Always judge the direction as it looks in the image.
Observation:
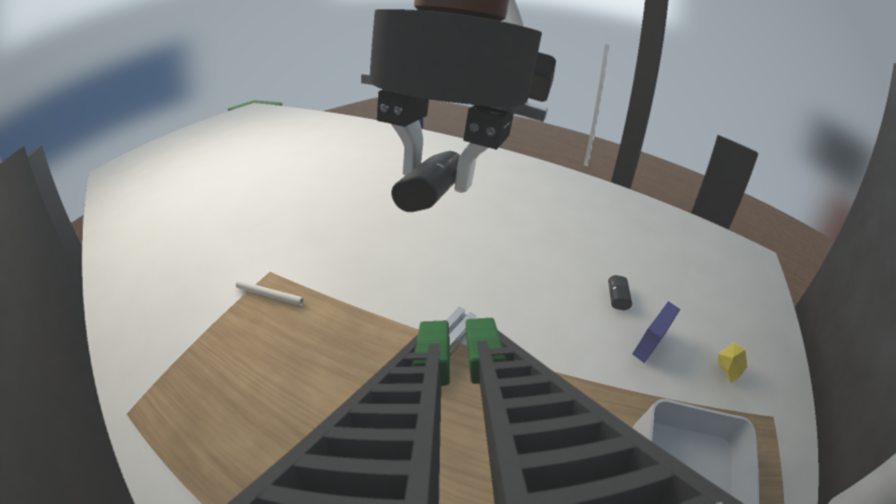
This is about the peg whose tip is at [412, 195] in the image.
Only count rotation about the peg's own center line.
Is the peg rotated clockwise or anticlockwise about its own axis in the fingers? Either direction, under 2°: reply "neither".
Anticlockwise
